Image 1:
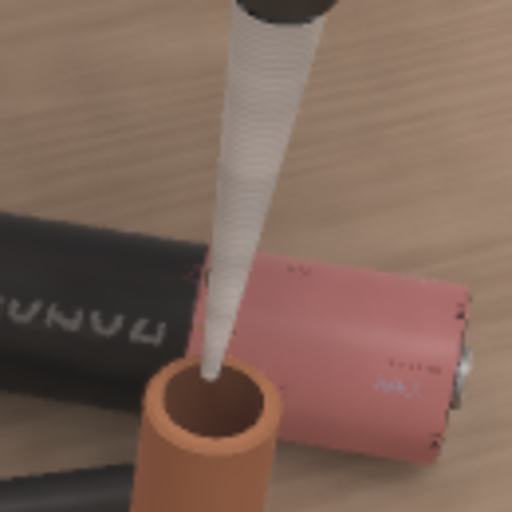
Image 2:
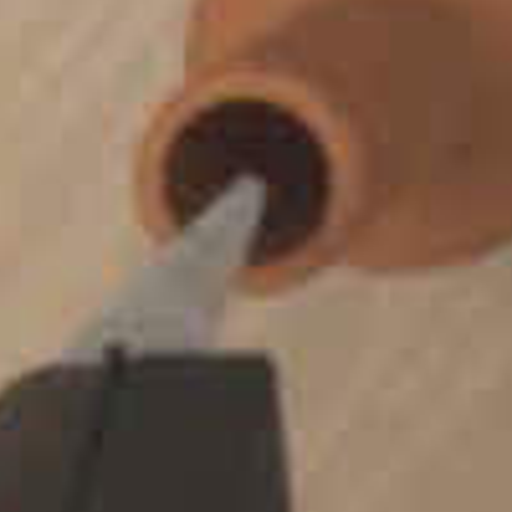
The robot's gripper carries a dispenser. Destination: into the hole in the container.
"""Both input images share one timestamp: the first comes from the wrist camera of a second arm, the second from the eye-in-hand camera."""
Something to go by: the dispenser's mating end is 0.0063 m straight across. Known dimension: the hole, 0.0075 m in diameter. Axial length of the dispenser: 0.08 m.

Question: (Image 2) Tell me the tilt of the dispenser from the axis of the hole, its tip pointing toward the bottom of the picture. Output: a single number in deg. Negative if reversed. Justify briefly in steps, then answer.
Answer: Tip at (249, 192)
10 mm back along its center line: (205, 261)
If it were straight, that would be at (199, 232)
The difference has a component of 29.7 px toward the bottom of the picture
At about 24.72 px/mm, that's 29.7 / 24.72 = 1.2 mm
Its rear end leans asin(1.2 / 10) = 7° that way, so its tip points toward the top of the picture
Final answer: -7
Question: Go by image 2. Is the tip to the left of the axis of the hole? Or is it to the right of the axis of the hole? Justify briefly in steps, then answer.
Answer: Tip at (249, 192), hole at (246, 182)
Gap along the axis ≈ 2.5 mm
Pushed straight in, it lands at (260, 182)
Its miss has a component of 14.1 px to the right
Scale that way ≈ 23.1 px/mm
Offset = 14.1 / 23.1 = 0.6 mm
Final answer: right
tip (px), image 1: (209, 373)
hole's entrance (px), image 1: (213, 400)
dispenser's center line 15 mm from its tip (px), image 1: (240, 213)
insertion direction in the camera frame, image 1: [0.04, 0.60, 0.80]
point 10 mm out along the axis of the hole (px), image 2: (197, 221)
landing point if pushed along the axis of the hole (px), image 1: (206, 396)
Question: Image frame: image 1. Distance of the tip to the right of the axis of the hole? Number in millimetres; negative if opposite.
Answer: -0.6
